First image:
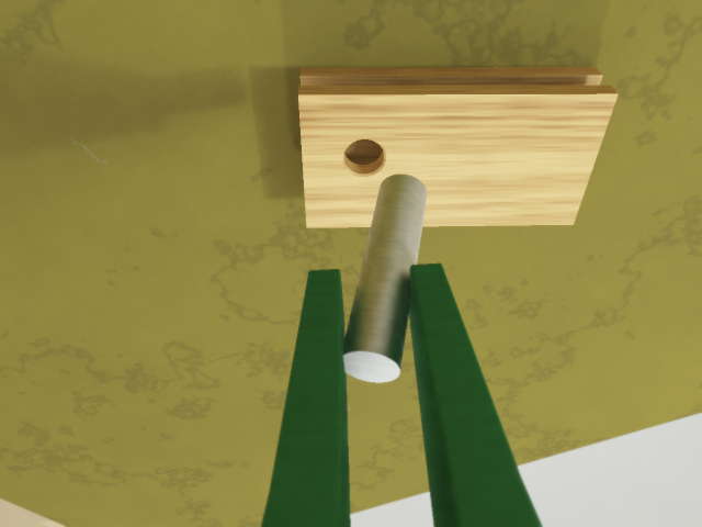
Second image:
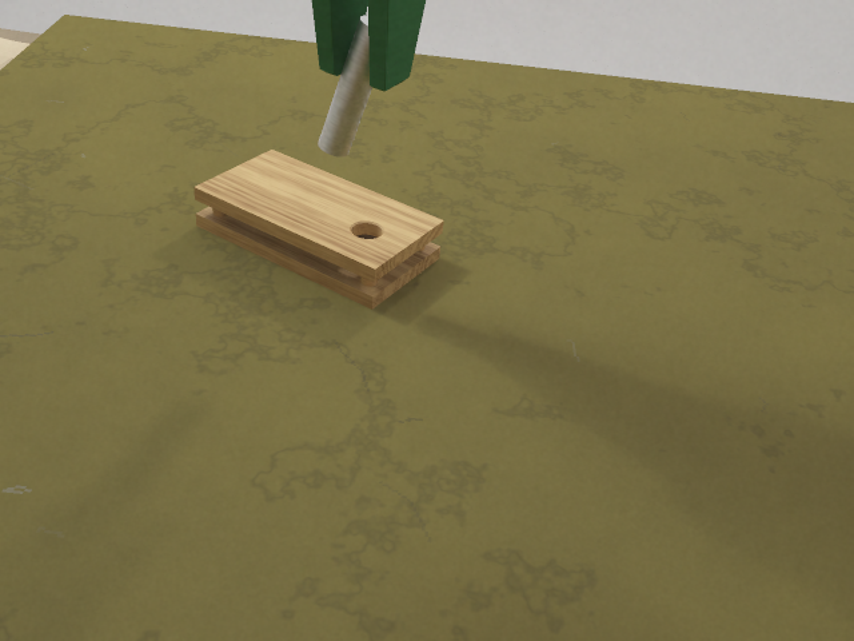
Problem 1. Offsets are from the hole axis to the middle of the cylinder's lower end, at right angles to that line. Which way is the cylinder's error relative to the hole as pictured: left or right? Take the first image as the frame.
Right

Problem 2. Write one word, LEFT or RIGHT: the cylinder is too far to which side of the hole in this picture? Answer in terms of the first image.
RIGHT

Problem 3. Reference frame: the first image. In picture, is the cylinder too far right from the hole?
Yes

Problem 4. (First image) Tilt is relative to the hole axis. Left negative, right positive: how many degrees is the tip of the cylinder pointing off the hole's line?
13.5°

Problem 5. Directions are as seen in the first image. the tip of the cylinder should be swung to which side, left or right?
left

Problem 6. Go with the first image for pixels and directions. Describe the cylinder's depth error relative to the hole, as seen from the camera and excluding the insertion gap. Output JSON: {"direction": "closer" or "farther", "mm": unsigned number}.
{"direction": "closer", "mm": 10}

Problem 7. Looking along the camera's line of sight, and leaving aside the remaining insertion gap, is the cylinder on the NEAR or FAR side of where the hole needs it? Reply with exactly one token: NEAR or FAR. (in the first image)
NEAR

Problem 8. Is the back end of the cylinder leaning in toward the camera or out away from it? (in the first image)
away

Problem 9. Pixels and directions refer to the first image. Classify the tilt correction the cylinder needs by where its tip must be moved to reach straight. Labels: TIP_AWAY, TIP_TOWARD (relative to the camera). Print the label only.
TIP_AWAY

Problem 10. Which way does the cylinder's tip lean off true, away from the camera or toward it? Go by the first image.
Toward
